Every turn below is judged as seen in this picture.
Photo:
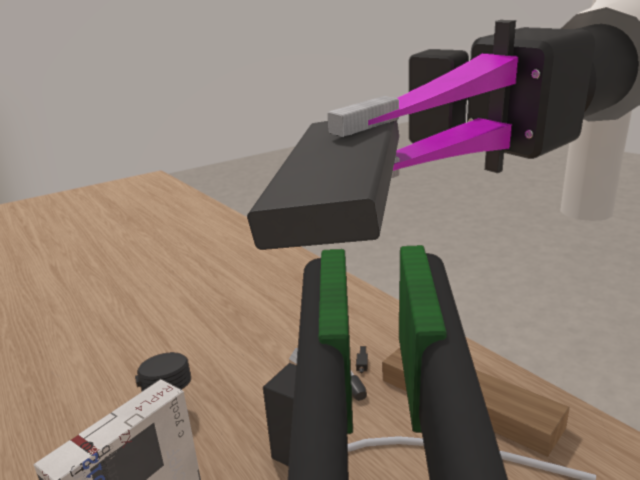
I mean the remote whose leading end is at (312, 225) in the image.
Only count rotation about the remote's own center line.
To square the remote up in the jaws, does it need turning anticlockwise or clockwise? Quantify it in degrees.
clockwise, 7°
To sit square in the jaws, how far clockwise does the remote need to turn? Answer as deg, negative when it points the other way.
7
